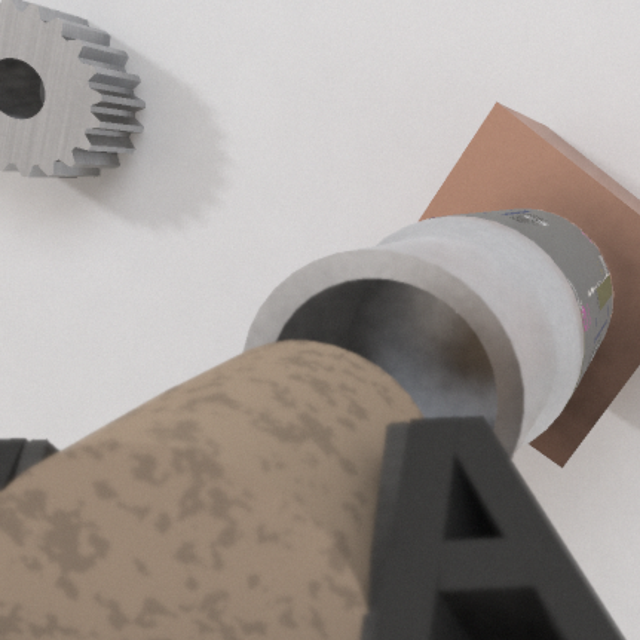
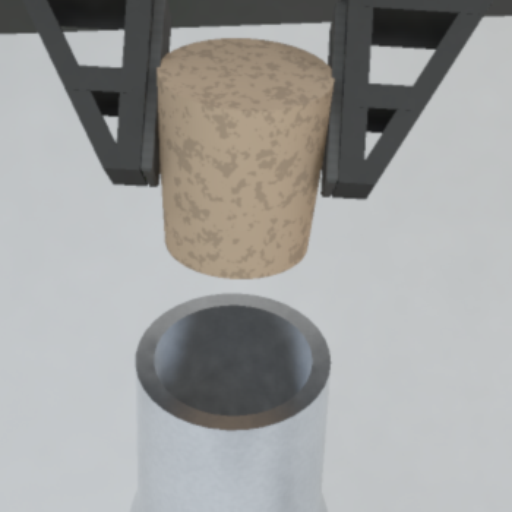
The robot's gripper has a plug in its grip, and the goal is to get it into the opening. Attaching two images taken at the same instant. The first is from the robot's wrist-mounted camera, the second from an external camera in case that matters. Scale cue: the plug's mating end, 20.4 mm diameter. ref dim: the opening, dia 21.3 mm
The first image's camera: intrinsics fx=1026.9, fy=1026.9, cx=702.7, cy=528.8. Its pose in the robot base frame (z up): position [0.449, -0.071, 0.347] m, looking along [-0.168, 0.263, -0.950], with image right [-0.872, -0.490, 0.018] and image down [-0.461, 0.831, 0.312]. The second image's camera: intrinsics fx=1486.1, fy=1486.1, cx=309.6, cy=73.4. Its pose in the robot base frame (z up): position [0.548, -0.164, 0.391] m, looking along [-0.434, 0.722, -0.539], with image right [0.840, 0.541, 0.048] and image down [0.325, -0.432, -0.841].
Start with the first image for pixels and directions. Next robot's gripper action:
Swing the plug's tail end 8 degrees toward the top of the picture, pivoting on its leading end. Shift the plug 1.3 mm toward the top of the picture. Then slide it straight in.
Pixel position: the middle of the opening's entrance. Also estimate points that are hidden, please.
[383, 394]
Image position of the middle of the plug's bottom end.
[316, 457]
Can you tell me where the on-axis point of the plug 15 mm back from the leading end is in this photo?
[238, 549]
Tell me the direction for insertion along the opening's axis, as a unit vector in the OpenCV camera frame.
[-0.02, -0.31, 0.95]
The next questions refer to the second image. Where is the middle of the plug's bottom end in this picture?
[236, 241]
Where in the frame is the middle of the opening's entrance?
[233, 358]
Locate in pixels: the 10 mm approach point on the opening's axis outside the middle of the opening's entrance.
[235, 301]
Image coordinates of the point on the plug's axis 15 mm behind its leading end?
[242, 136]
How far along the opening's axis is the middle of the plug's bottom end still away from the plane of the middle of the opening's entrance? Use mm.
19.2 mm
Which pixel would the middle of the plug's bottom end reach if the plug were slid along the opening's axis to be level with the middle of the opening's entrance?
[233, 351]
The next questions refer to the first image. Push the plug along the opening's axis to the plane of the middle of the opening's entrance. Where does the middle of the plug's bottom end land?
[385, 407]
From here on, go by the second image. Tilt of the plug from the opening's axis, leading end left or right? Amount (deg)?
1 degree left
